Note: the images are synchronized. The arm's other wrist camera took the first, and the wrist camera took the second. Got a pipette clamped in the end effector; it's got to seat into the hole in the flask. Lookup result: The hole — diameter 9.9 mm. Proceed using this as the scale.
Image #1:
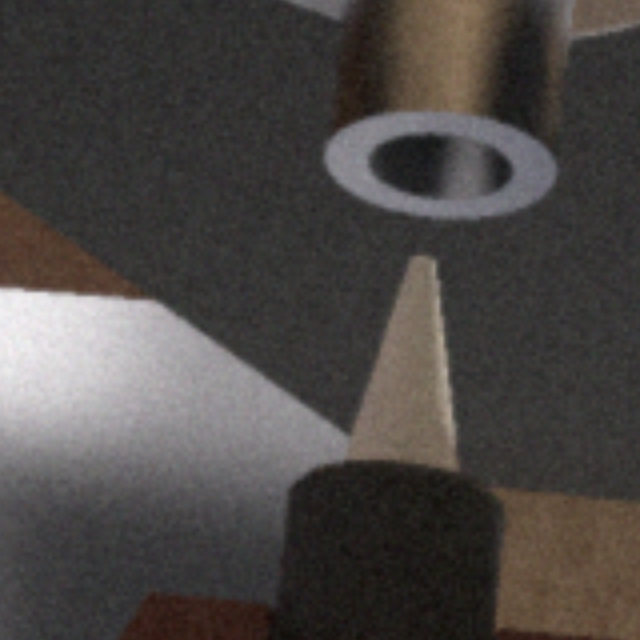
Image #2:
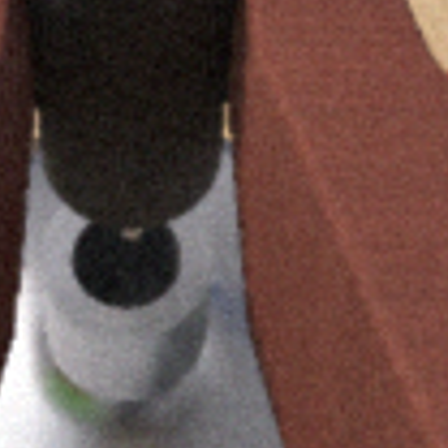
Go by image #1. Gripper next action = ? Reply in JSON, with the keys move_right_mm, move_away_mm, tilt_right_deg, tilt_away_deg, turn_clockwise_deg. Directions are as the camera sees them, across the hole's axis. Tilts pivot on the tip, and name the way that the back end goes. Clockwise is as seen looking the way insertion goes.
{"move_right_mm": 0.5, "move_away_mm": 0.2, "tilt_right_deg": 0, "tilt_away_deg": 0, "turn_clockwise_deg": 0}
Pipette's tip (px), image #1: (422, 261)
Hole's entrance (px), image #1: (440, 167)
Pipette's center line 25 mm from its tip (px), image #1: (384, 624)
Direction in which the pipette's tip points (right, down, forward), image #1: [0.11, -0.99, 0.12]
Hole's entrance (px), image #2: (126, 257)
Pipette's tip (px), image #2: (132, 229)
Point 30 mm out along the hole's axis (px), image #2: (125, 107)
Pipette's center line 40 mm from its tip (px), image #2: (131, 0)
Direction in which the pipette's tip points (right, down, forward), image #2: [-0.10, 0.47, 0.87]
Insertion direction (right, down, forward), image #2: [-0.10, 0.47, 0.87]
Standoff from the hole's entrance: 6.8 mm
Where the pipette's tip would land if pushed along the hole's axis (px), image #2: (132, 259)
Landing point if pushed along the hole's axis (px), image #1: (432, 165)
